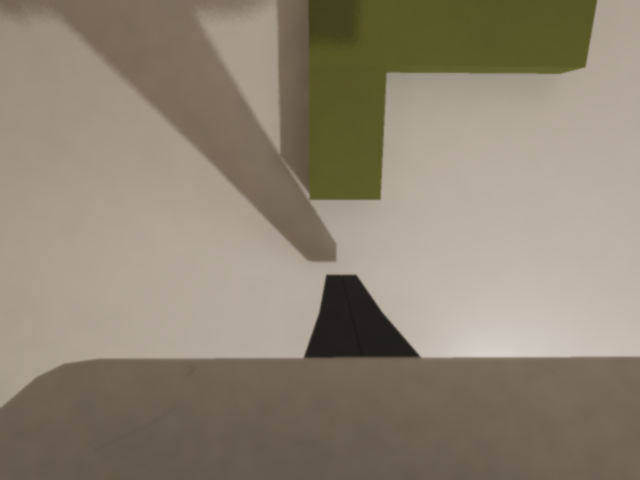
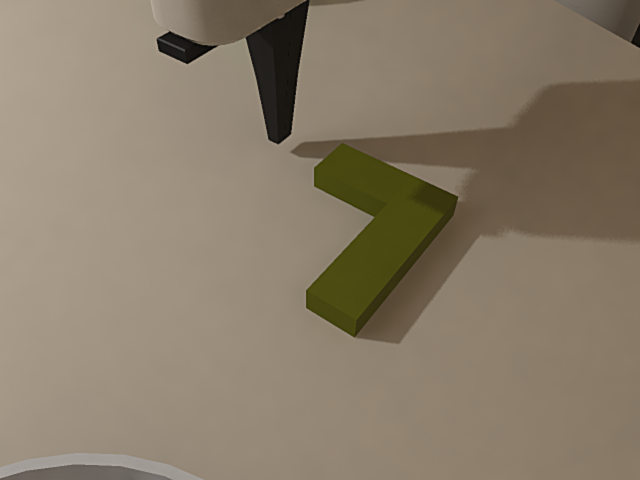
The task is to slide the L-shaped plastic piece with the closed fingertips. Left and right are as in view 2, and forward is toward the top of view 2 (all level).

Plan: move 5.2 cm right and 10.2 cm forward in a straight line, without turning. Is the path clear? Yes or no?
Yes
